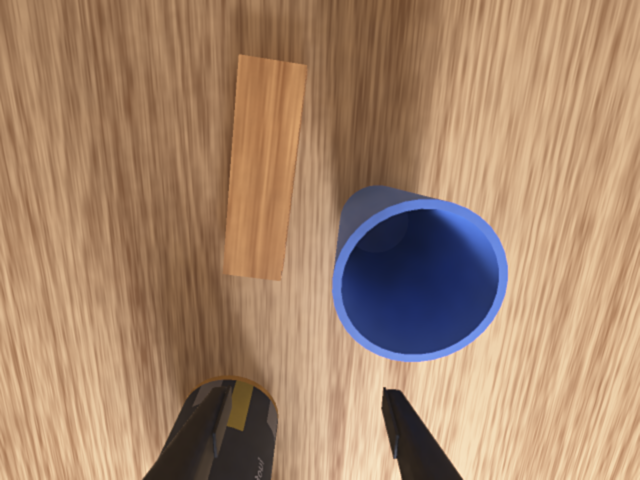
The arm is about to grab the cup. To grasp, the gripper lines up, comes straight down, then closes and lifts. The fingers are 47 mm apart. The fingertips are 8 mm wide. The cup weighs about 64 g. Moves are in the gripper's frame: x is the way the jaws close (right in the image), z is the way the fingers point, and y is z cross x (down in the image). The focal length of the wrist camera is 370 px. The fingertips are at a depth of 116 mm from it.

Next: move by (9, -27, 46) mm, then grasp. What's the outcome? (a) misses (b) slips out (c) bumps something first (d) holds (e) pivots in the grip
d

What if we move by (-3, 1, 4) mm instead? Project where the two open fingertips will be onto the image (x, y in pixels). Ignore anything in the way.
(224, 390) and (369, 391)

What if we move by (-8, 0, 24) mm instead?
(223, 350) and (348, 352)

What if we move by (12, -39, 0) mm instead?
(270, 279) and (435, 282)

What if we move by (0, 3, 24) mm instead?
(245, 358) and (369, 360)

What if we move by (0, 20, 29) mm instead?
(249, 386) and (365, 388)

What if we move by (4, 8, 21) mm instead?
(255, 374) and (381, 376)

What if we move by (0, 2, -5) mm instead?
(228, 411) and (384, 413)
